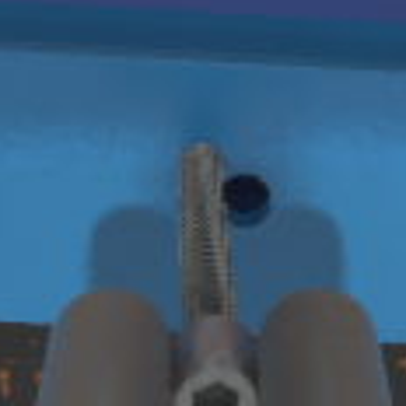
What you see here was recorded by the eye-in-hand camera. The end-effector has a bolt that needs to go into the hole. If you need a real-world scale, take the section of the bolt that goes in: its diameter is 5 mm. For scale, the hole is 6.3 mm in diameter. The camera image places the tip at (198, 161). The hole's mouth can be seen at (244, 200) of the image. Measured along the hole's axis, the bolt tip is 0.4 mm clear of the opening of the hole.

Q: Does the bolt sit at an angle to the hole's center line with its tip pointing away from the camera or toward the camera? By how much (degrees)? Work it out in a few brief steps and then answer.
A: If it were straight, the bolt would be seen about 34° from end-on
It's seen about 39° from end-on
Its rear end leans 39 - 34 = 5° away from the camera, so its tip points toward the camera
Answer: Toward, 5°
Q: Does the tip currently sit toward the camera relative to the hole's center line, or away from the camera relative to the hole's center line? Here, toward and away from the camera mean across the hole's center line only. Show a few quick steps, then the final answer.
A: Tip at (198, 161), hole at (244, 200)
Gap along the axis ≈ 0.4 mm
Pushed straight in, it lands at (198, 159)
Its miss has a component of 42.0 px toward the camera
Scale that way ≈ 8.71 px/mm
Offset = 42.0 / 8.71 = 4.8 mm
Answer: Toward
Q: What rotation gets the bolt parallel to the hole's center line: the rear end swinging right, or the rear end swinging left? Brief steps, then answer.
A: Tip at (198, 161)
20 mm back along its center line: (210, 325)
If it were straight, that would be at (195, 306)
The difference has a component of 14.7 px right
At about 10.86 px/mm, that's 14.7 / 10.86 = 1.4 mm
Its rear end leans asin(1.4 / 20) = 4° that way, so its tip points left
Answer: Left
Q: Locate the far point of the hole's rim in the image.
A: (244, 228)
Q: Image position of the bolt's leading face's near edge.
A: (198, 142)
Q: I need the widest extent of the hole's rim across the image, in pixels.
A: 54 px
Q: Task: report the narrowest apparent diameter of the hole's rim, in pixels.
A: 54 px
